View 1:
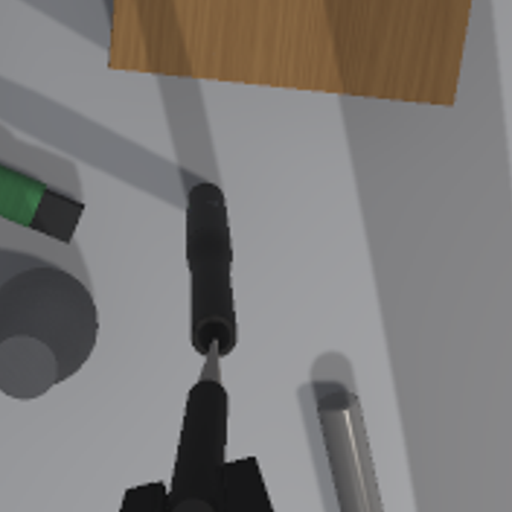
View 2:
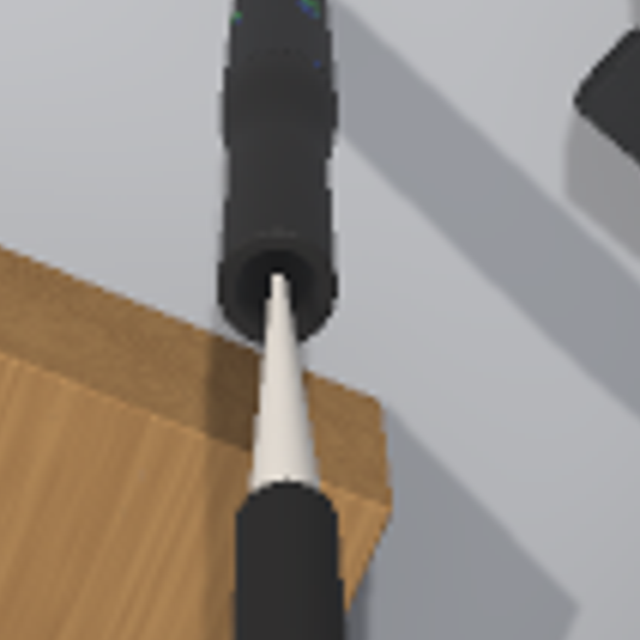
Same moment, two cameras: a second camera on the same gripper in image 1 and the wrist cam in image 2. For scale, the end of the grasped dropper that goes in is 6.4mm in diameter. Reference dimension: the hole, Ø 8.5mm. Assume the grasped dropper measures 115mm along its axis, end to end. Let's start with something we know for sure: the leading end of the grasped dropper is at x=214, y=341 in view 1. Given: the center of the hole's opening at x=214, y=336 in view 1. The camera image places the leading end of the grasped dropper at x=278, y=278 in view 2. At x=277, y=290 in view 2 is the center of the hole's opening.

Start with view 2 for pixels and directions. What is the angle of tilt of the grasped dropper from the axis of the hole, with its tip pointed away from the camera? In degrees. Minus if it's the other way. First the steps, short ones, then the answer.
If it were straight, the grasped dropper would be seen about 15° from end-on
It's seen about 22° from end-on
Its tail end leans 22 - 15 = 7° away from the camera, so its tip points towards the camera
Final answer: -7

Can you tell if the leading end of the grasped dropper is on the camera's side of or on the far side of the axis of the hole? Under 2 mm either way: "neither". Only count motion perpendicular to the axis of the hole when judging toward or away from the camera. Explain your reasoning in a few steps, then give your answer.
View 2: tip at x=278, y=278, hole at x=277, y=290
View 1: tip at x=214, y=341, hole at x=214, y=336
Let g be the gap along the axis, d the offset away from view 2's camera, and s the offset to the right in view 2
s ≈ 0.1 mm
In view 2 it looks -1.1 mm out along the axis: 0.27 g + 0.96 d = -1.1
In view 1 it looks 1.2 mm out along the axis: 0.33 g - 0.92 d + 0.2 s = 1.2
Solving: g = 0.2 mm, d = -1.2 mm
Final answer: neither

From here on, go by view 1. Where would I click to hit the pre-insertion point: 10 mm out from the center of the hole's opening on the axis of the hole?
x=214, y=350

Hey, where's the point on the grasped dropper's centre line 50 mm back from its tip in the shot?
x=208, y=396

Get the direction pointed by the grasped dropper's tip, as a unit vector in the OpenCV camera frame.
[0.05, -0.15, 0.99]

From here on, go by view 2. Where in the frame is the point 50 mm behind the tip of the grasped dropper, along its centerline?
x=286, y=512

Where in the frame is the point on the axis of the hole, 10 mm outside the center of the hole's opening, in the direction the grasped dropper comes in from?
x=276, y=318

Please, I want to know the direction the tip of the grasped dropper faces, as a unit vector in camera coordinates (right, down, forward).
[-0.01, -0.38, 0.92]

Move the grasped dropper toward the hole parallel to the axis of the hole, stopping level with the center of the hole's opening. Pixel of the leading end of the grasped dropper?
x=278, y=278

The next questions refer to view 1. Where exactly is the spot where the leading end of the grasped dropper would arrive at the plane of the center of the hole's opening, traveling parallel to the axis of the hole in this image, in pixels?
x=214, y=341

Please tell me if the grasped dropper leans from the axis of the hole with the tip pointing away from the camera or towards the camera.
Away

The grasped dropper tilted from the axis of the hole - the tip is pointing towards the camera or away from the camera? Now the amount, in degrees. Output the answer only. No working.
Away, 7°
